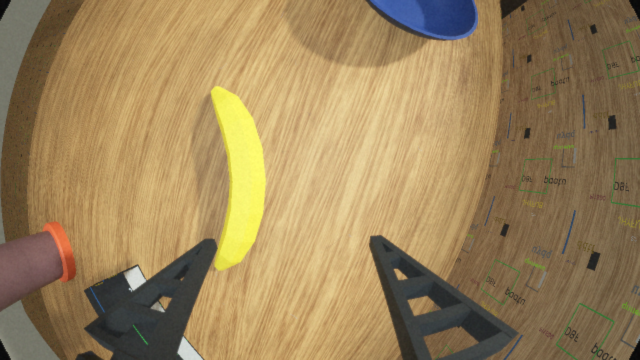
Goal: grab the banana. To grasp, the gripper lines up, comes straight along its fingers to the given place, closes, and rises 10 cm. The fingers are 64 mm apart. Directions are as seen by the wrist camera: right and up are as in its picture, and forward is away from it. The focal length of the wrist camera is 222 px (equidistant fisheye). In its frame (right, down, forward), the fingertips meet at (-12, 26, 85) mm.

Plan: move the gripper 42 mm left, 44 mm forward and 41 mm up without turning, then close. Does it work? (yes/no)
no

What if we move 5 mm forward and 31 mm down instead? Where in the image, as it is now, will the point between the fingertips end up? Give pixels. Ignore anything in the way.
(293, 303)

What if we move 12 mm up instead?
(289, 215)

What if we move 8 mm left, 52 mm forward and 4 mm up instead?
(288, 214)

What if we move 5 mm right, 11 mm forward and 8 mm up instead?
(304, 219)
